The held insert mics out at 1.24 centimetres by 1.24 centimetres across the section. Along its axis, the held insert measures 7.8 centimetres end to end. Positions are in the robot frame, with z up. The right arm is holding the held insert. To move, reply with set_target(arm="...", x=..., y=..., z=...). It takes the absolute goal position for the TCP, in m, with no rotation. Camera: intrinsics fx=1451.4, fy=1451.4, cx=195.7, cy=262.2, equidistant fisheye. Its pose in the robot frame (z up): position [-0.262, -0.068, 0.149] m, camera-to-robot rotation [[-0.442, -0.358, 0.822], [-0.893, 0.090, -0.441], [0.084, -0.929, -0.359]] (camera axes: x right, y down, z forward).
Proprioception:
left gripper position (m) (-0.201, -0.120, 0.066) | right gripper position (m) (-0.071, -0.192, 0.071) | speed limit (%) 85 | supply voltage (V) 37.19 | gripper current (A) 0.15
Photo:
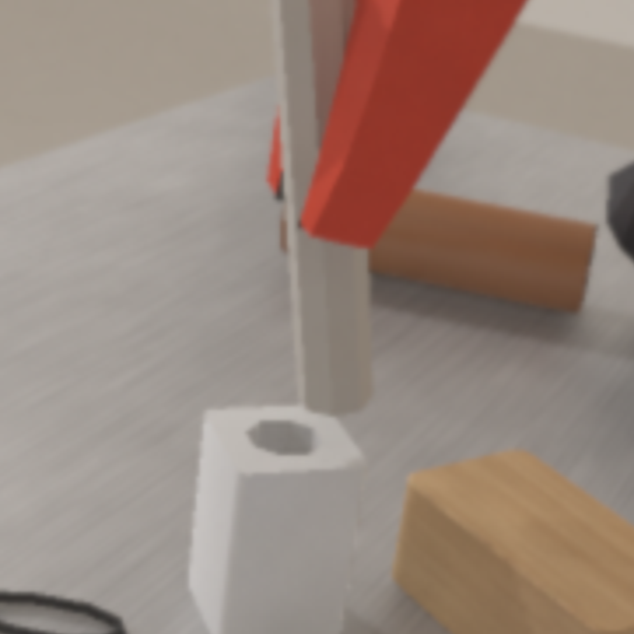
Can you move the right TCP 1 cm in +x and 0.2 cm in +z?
set_target(arm="right", x=-0.061, y=-0.192, z=0.073)
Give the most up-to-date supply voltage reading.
37.19 V
